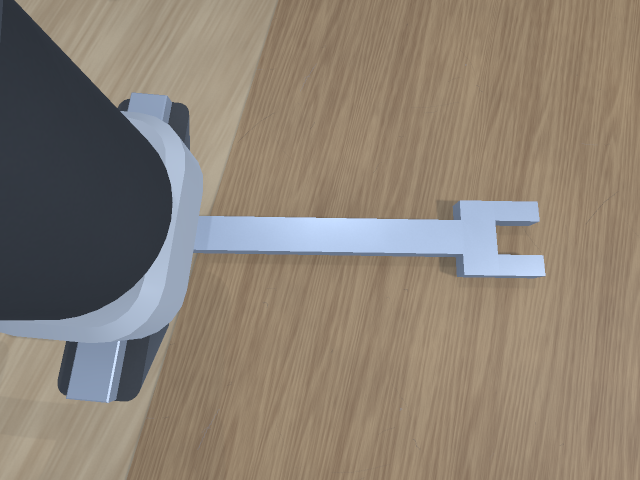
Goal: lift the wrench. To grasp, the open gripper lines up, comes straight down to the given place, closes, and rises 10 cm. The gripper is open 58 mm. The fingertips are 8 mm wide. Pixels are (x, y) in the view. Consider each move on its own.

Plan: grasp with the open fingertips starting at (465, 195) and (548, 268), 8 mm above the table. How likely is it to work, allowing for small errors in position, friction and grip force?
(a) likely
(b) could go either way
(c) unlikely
c

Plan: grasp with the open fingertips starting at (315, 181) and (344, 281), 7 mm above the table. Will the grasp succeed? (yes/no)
no

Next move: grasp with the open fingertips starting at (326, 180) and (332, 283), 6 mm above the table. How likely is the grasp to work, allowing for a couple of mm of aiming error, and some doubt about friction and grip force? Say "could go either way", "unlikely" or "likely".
likely

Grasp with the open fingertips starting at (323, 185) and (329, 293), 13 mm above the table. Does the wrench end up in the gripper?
No

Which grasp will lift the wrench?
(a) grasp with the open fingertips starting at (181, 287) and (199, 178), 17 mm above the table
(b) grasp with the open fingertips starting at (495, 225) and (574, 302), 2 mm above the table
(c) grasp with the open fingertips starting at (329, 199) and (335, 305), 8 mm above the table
(c)

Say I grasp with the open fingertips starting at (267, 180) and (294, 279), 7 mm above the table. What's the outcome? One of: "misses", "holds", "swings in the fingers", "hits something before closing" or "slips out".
slips out

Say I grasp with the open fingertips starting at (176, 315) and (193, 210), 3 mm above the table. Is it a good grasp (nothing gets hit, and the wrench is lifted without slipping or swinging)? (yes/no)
no
